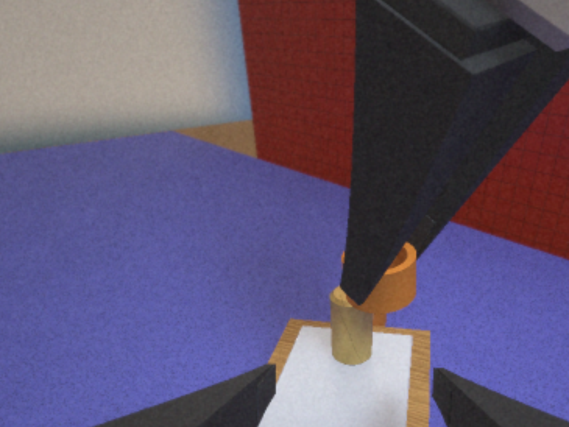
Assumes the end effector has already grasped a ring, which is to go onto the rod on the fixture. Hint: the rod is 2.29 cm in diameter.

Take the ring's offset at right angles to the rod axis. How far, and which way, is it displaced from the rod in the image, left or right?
15 mm right
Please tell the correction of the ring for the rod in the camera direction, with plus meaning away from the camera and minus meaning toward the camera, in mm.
+13 mm
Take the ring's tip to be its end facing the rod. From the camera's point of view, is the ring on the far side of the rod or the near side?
The near side
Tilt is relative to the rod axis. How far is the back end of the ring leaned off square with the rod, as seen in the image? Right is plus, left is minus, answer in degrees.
-5°
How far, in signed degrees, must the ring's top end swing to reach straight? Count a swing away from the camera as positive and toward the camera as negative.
+4°
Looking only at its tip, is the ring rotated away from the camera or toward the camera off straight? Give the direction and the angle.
Away from the camera, 4°
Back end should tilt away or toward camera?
away
